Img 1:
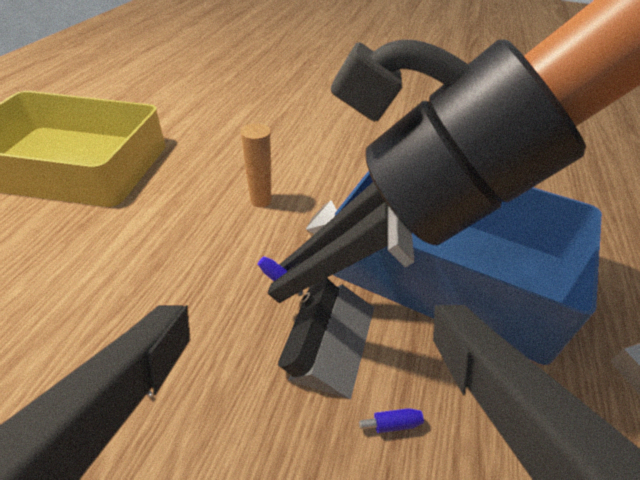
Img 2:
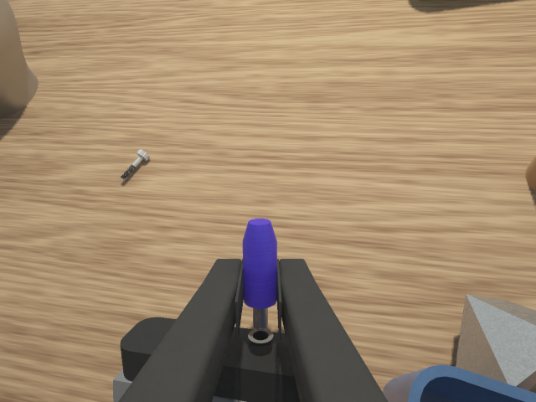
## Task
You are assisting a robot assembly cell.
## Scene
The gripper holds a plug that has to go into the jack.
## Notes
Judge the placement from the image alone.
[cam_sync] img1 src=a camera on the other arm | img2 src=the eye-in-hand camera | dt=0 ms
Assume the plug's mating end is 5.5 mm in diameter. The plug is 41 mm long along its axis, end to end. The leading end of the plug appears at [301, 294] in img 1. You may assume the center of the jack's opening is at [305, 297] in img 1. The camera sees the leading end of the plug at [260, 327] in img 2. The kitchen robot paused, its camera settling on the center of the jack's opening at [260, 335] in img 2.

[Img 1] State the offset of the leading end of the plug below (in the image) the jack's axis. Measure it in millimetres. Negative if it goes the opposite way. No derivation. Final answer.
-0.2
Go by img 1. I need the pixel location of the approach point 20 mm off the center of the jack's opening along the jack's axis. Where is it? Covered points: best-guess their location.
[285, 281]
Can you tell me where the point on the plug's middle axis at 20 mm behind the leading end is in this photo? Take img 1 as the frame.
[282, 278]
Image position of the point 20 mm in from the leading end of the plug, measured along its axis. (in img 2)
[260, 277]
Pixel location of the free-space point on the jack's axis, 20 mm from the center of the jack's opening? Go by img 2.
[260, 286]
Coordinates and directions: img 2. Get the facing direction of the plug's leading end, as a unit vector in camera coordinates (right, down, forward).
[0.00, 0.97, 0.24]
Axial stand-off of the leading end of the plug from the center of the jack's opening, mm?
3.6 mm
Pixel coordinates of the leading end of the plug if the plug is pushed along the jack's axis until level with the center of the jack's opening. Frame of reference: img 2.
[260, 335]
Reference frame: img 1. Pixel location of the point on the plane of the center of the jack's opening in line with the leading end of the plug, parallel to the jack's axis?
[305, 297]
